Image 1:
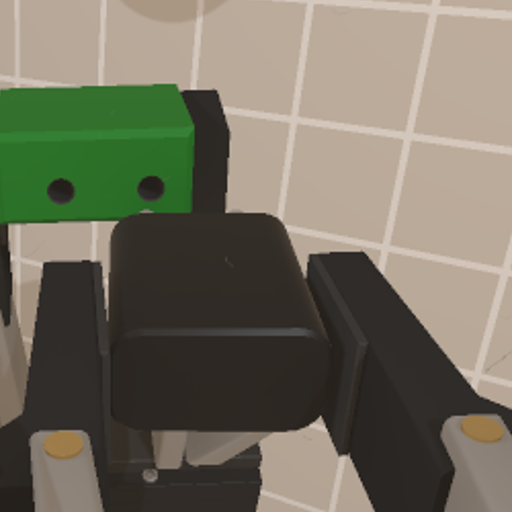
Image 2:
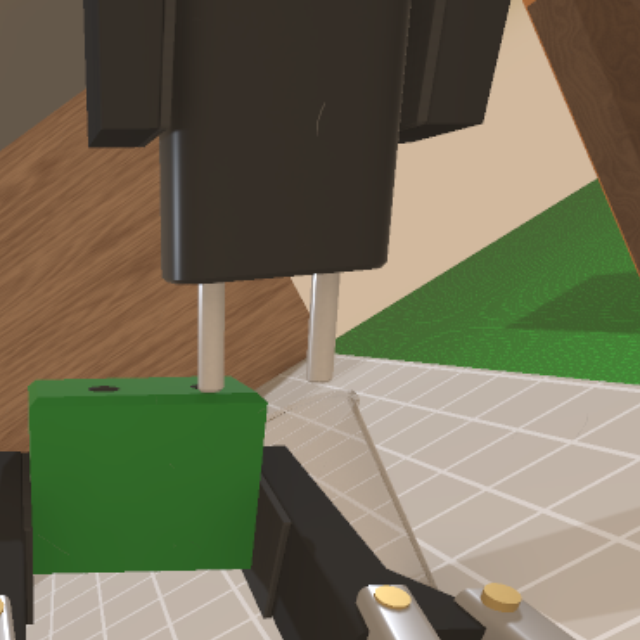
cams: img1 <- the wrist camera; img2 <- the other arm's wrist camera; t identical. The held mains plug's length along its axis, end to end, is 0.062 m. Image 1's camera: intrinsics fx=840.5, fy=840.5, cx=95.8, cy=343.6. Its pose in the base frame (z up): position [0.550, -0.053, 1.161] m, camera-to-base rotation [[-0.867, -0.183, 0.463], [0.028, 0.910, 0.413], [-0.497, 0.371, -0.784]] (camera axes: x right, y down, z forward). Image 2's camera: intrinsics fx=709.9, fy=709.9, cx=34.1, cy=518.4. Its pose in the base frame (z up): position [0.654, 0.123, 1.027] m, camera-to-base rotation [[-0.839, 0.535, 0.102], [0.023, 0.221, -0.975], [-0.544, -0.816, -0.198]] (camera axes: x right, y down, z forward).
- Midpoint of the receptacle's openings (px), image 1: [106, 190]
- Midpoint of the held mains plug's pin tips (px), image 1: [190, 218]
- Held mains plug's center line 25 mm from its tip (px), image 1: [199, 272]
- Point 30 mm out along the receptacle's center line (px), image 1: [114, 254]
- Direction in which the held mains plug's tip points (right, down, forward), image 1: [0.03, -0.54, 0.84]
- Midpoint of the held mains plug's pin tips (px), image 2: [264, 386]
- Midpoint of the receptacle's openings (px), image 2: [155, 387]
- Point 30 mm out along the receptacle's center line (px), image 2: [163, 210]
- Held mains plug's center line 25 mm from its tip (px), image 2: [270, 232]
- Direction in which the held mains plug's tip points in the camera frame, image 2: [0.08, 0.93, 0.36]
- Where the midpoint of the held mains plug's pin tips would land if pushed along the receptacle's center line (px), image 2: [264, 392]
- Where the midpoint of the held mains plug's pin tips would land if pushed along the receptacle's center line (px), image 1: [190, 215]

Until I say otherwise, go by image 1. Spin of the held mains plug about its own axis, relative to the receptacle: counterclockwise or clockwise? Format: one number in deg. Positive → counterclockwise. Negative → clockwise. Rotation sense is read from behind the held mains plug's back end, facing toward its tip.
0

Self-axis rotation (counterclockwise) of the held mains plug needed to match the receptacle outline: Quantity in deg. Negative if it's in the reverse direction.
0

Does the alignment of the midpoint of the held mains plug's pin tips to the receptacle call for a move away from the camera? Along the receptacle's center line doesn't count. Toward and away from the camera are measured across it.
No

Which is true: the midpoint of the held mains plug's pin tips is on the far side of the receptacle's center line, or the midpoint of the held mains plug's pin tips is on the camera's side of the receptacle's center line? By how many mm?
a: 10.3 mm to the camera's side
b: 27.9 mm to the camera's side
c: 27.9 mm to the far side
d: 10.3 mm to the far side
d

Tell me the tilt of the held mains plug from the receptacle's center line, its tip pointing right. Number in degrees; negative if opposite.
4

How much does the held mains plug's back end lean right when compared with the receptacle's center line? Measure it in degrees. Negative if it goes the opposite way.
-4

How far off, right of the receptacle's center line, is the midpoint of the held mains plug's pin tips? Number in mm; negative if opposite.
16.1

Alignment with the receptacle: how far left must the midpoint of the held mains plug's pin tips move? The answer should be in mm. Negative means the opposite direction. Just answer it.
16.1

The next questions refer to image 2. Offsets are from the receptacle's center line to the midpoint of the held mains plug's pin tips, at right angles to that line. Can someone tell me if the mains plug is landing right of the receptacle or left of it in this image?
It's landing right of it.

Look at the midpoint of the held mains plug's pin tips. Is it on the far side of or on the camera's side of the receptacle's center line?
Camera's side
